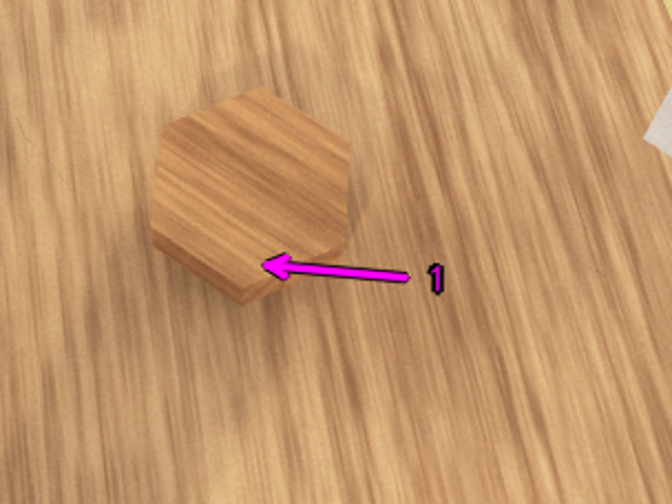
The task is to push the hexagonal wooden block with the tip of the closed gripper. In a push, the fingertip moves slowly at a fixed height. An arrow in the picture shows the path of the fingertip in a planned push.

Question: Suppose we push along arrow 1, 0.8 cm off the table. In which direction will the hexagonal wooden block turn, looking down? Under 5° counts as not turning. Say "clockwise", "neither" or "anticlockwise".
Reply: clockwise
